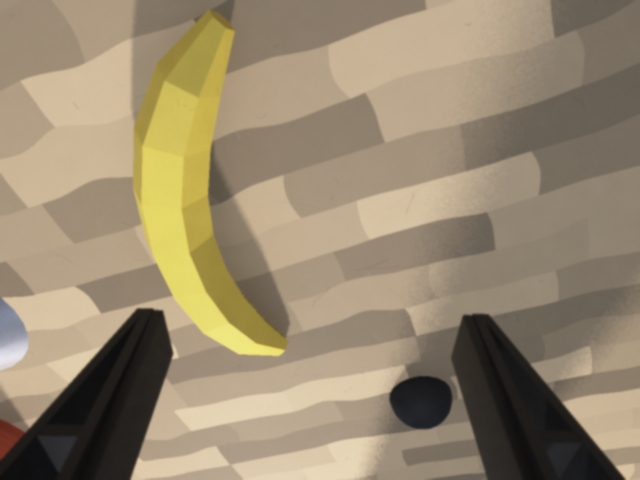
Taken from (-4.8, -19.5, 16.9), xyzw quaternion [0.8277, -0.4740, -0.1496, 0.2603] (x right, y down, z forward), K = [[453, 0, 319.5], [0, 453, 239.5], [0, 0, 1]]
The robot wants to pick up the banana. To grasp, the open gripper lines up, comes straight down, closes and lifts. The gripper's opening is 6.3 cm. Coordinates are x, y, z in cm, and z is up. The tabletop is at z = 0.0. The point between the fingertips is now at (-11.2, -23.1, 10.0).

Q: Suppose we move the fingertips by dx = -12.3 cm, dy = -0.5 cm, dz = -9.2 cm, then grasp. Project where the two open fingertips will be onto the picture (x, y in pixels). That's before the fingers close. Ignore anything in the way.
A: (146, 348) and (266, 350)

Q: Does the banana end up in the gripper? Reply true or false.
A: false
